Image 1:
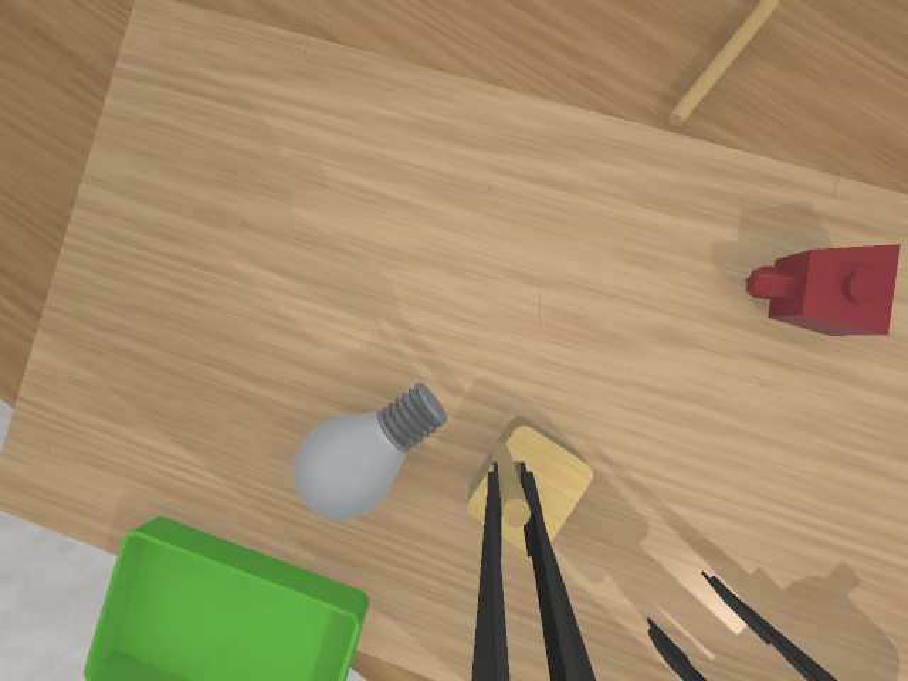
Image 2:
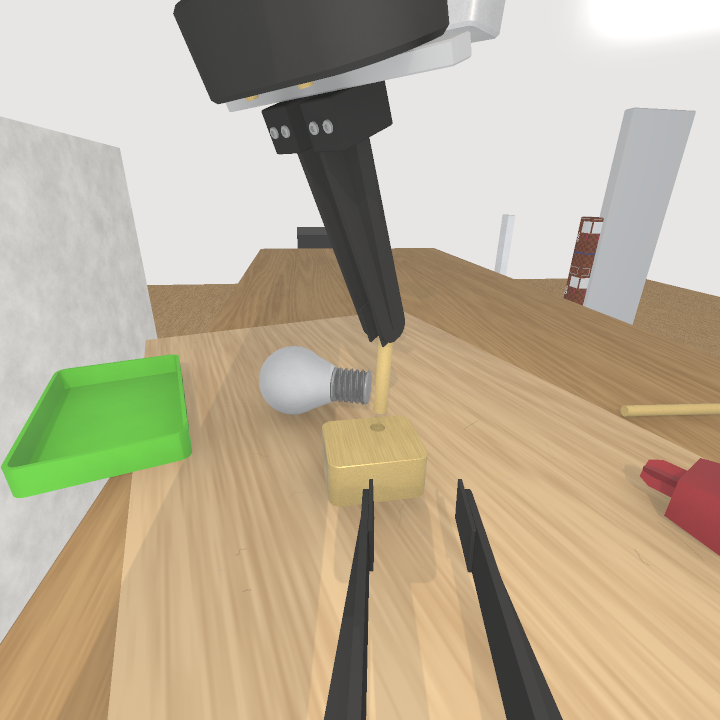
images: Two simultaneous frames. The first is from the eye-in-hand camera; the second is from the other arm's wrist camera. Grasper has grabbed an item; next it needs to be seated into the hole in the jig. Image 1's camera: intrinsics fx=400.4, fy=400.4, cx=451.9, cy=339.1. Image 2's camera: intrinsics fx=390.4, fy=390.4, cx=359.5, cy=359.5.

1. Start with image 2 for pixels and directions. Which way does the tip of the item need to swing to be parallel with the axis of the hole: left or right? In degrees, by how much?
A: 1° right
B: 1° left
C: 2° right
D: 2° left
C
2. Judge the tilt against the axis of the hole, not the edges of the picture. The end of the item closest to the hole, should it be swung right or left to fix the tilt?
It should be swung right.
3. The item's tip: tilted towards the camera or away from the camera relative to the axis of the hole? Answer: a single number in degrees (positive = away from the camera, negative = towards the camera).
0
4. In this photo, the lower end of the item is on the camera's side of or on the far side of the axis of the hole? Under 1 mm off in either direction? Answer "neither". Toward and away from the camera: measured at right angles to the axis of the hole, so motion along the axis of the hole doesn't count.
Far side
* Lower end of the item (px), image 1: (500, 450)
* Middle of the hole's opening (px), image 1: (517, 470)
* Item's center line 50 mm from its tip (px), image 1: (508, 484)
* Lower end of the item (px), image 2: (380, 410)
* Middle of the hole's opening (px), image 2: (377, 427)
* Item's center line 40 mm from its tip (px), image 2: (385, 350)
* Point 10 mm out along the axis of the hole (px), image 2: (378, 412)
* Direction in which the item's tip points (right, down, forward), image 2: [-0.05, 0.92, 0.38]
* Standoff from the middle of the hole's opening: 0.39 cm
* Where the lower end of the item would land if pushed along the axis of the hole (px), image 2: (379, 415)
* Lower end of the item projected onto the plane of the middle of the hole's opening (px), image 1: (500, 448)
